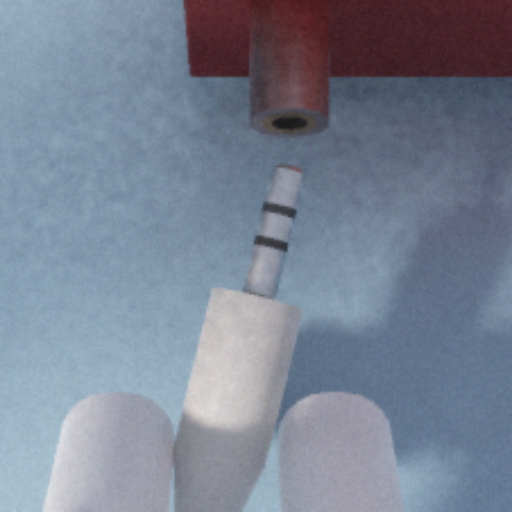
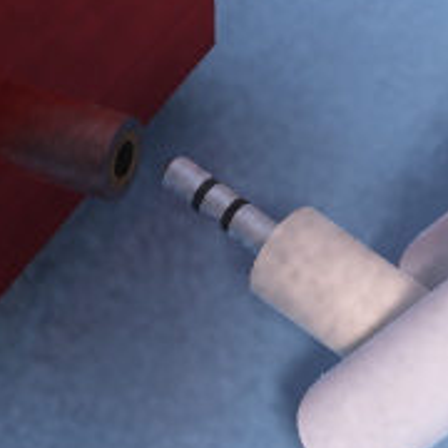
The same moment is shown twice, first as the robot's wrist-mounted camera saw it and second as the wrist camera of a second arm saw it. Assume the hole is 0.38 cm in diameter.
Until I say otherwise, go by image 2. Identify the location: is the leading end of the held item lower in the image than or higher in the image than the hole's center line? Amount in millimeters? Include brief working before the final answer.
Tip at (170, 169), hole at (123, 159)
Gap along the axis ≈ 5.0 mm
Pushed straight in, it lands at (123, 155)
Its miss has a component of 4.3 px up in the image
Scale that way ≈ 10.67 px/mm
Offset = 4.3 / 10.67 = 0.4 mm
Final answer: higher, 0.4 mm

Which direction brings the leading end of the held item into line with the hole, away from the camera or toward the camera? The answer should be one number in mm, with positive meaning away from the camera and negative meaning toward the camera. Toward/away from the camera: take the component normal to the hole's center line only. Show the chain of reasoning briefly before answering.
Image 2: tip at (170, 169), hole at (123, 159)
Image 1: tip at (289, 167), hole at (289, 122)
Let g be the gap along the axis, d the offset away from image 2's camera, and s the offset downward in image 2
s ≈ -0.4 mm
In image 2 it looks 4.5 mm out along the axis: 0.92 g + 0.4 d = 4.5
In image 1 it looks 0.0 mm across the axis (right is positive): 0.74 d - 0.67 s = 0.0
Solving: g = 5.0 mm, d = -0.4 mm
Final answer: +0.4

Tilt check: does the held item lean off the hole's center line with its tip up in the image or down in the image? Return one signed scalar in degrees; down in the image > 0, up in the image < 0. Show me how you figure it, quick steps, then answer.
Tip at (170, 169)
20 mm back along its center line: (332, 286)
If it were straight, that would be at (363, 226)
The difference has a component of 65.9 px down in the image
At about 10.94 px/mm, that's 65.9 / 10.94 = 6.0 mm
Its tail end leans asin(6.0 / 20) = 17° that way, so its tip points up in the image
Final answer: -17

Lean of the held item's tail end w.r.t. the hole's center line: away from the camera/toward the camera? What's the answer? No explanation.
toward
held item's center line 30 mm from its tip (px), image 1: (220, 451)
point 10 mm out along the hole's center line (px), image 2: (217, 187)
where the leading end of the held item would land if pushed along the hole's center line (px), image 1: (289, 120)

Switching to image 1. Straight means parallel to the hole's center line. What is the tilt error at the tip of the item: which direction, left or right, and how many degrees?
Right, 14°
